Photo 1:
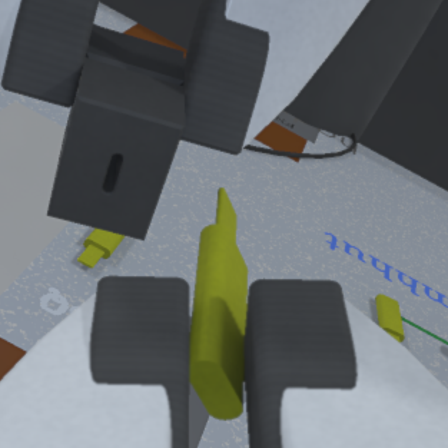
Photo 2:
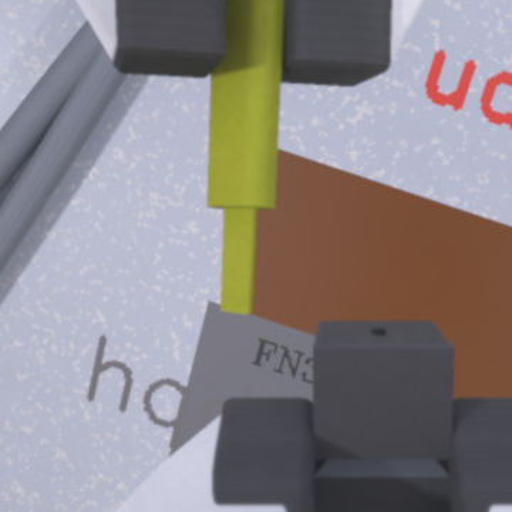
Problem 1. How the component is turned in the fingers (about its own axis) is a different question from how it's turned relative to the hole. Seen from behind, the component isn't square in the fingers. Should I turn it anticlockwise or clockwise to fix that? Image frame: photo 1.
clockwise
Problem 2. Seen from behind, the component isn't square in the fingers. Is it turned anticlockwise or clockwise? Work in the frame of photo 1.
anticlockwise
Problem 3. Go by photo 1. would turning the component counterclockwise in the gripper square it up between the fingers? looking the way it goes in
no
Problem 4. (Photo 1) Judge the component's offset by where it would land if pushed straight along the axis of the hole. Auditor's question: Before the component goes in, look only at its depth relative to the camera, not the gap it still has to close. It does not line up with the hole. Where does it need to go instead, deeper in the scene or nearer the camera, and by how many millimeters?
Nearer the camera, 3 mm
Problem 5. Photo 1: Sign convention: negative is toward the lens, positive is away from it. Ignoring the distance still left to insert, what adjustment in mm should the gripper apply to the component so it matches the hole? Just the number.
-3
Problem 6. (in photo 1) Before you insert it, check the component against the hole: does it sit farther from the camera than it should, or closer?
Farther
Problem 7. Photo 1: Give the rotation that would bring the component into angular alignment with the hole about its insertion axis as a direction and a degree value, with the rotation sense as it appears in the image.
clockwise 41 deg
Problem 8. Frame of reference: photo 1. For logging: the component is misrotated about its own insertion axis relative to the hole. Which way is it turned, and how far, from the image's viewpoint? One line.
counterclockwise 41 degrees
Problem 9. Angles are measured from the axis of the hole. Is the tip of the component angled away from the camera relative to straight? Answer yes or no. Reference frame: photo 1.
no
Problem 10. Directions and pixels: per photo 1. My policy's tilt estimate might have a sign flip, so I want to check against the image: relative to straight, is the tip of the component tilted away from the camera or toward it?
The tip is tilted toward the camera.
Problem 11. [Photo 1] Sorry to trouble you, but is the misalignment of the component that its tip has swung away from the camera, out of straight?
No
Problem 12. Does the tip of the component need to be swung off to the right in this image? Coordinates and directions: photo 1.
No.
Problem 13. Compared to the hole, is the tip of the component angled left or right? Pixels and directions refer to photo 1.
Right.
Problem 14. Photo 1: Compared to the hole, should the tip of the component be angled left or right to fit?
Left.
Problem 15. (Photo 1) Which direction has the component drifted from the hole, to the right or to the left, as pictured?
It has drifted to the right.
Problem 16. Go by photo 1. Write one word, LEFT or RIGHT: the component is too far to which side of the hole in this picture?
RIGHT
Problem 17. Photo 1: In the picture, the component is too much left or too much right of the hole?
Too much right
